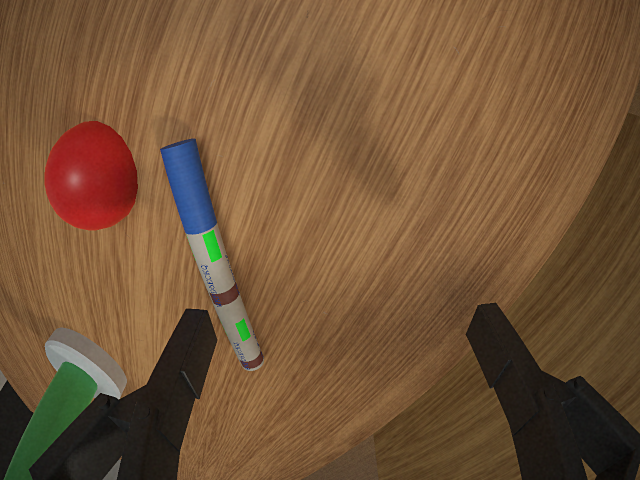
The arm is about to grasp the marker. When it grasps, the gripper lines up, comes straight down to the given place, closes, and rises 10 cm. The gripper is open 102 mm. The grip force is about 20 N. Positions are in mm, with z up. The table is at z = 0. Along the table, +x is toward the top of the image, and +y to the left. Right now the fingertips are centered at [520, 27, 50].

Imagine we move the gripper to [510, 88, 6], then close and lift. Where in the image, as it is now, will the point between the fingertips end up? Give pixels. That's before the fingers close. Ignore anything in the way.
[220, 278]

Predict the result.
It's held firmly, and lifts cleanly.
